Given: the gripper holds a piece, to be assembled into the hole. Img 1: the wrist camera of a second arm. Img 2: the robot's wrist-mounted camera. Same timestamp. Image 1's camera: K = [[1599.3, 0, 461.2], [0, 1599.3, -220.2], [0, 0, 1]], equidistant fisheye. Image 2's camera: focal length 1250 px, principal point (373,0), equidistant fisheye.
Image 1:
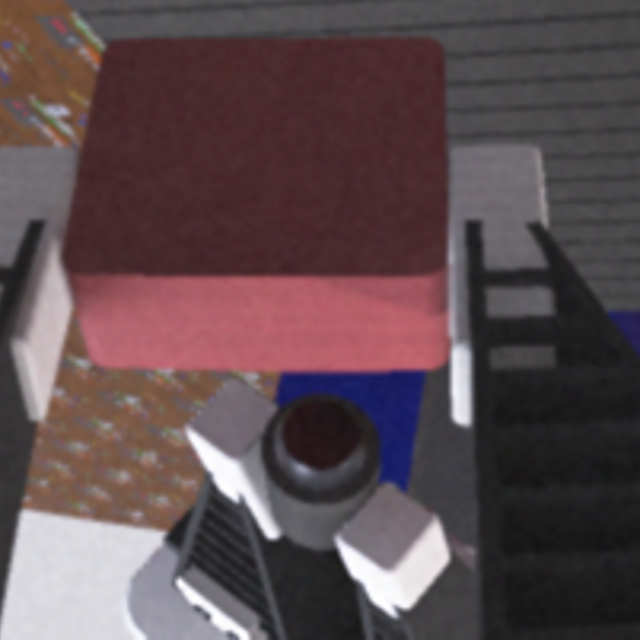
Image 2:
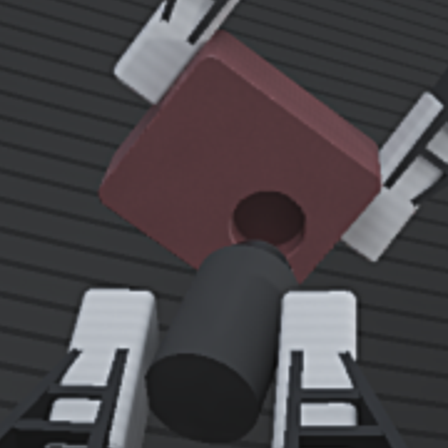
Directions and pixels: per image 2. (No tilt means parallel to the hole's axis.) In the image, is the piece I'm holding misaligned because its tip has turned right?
Yes
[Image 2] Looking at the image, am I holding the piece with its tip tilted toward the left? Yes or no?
No
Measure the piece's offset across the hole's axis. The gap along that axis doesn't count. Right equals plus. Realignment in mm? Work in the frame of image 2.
1 mm
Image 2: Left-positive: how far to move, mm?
-1 mm
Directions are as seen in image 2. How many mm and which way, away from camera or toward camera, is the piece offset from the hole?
8 mm toward the camera.
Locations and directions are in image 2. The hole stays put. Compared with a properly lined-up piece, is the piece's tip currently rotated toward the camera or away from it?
The tip is rotated 11° toward the camera.
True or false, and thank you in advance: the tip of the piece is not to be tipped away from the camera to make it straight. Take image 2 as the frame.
False
